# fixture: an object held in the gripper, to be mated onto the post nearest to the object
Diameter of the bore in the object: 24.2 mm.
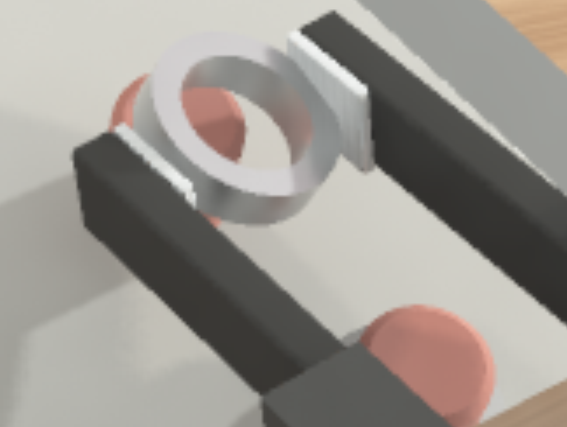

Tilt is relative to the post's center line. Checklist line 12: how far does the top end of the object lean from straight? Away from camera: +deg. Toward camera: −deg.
13°
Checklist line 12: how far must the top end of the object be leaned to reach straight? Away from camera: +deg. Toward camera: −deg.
-13°
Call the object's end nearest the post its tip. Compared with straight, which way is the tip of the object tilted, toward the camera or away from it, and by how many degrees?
Toward the camera, 13°
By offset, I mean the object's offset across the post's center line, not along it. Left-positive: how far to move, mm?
9 mm
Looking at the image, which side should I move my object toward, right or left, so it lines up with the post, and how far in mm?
Left, 9 mm
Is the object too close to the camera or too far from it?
Too close
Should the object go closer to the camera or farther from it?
Farther
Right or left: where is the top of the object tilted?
right
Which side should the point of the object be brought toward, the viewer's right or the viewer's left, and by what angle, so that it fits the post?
The viewer's right, 14°
